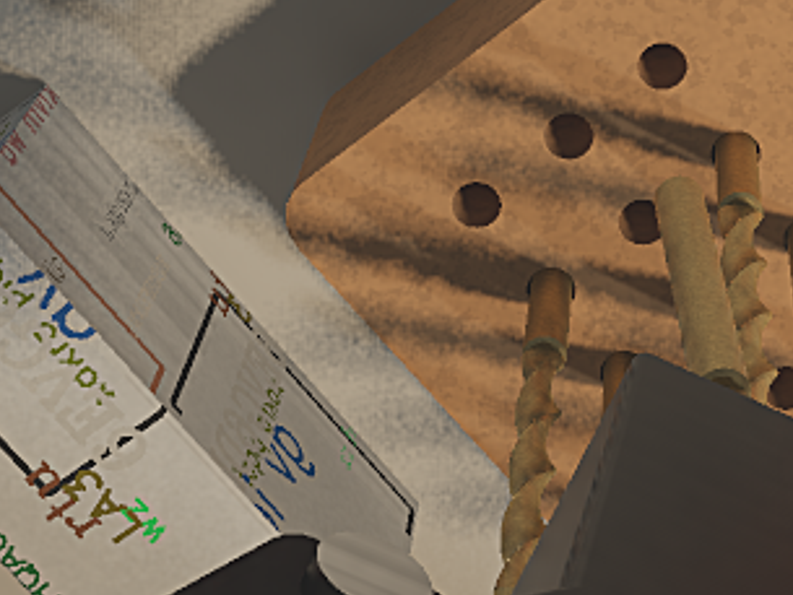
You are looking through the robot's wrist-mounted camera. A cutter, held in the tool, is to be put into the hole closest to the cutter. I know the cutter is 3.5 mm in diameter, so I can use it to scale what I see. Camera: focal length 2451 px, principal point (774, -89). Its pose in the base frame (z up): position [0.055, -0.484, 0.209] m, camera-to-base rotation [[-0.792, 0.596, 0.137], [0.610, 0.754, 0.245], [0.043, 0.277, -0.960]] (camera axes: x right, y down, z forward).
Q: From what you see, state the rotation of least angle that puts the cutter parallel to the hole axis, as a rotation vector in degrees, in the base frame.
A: [5, 3, 0]

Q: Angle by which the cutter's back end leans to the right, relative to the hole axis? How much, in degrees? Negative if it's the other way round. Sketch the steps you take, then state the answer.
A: Leading end at (678, 196)
20 mm back along its center line: (708, 331)
If it were straight, that would be at (680, 320)
The difference has a component of 28.0 px to the right
At about 15.92 px/mm, that's 28.0 / 15.92 = 1.8 mm
Its back end leans asin(1.8 / 20) = 5° that way, so its leading end points to the left
Answer: 5

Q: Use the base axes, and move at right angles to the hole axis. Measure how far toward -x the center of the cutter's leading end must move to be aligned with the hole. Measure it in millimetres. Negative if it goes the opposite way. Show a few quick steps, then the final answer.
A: Move to the right ≈ -1.2 mm, along [-0.79, 0.62, 0.00]
Move away from the viewer ≈ 0.0 mm, along [0.62, 0.79, 0.00]
x: -1.2 × -0.79 + 0.0 × 0.62 = 0.9 mm
Answer: -0.9

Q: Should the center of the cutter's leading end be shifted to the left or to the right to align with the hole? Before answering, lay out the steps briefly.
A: Leading end at (678, 196), hole at (662, 66)
Gap along the axis ≈ 27.4 mm
Pushed straight in, it lands at (676, 65)
Its miss has a component of 14.2 px to the right
Scale that way ≈ 12.31 px/mm
Offset = 14.2 / 12.31 = 1.2 mm
Answer: Left

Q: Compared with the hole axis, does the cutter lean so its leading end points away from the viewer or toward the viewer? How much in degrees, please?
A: Toward, 2°

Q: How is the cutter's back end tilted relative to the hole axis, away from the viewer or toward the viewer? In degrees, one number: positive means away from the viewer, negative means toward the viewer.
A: 2

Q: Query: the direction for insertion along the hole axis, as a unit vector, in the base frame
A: [0.00, 0.00, -1.00]

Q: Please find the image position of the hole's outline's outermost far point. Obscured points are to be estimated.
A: (662, 89)

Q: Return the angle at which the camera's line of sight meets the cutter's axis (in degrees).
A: 26°

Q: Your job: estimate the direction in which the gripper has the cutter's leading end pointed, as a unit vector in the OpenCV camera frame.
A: [-0.13, -0.31, 0.94]
